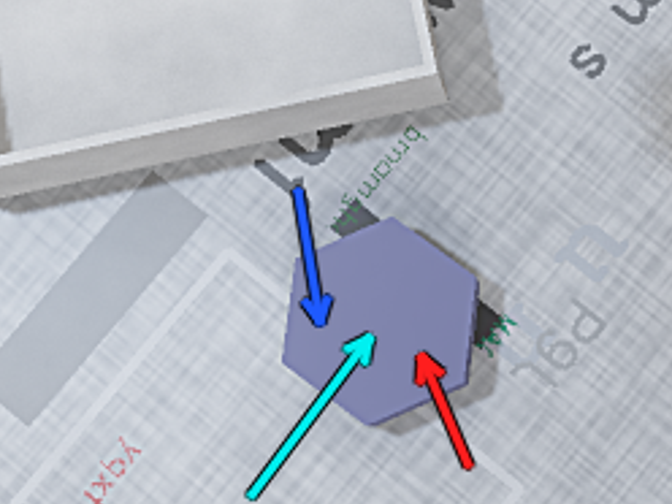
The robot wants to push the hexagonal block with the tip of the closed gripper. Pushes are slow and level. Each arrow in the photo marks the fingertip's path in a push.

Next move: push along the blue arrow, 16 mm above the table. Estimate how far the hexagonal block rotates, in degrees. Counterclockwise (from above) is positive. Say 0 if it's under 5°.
21
